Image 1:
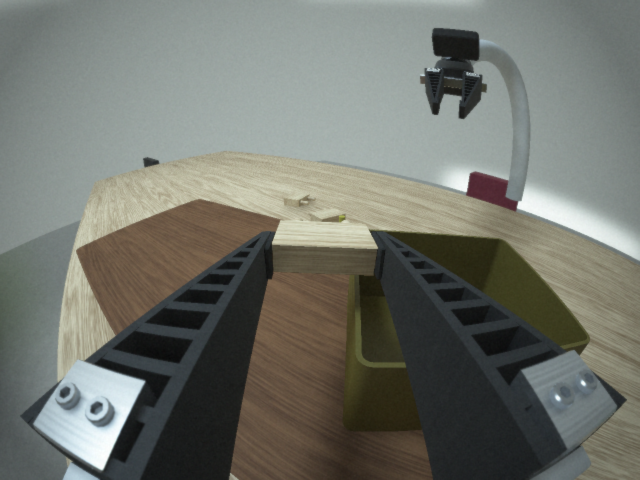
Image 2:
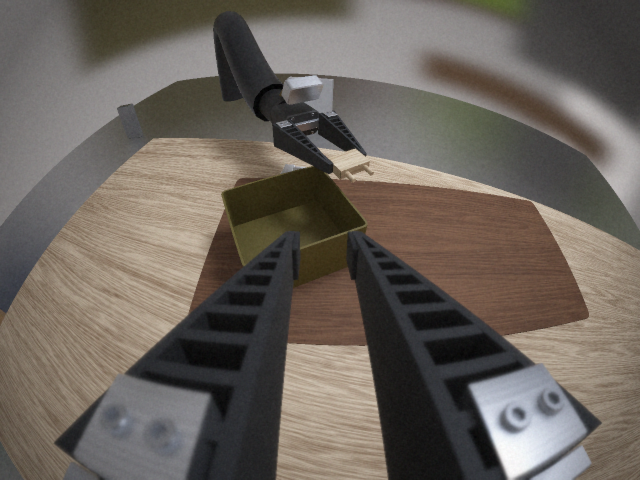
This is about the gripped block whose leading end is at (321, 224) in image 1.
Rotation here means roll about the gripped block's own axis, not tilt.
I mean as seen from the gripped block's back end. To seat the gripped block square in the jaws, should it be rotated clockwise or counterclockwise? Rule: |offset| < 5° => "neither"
neither
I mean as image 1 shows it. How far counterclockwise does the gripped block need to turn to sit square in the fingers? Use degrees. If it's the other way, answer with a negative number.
+3
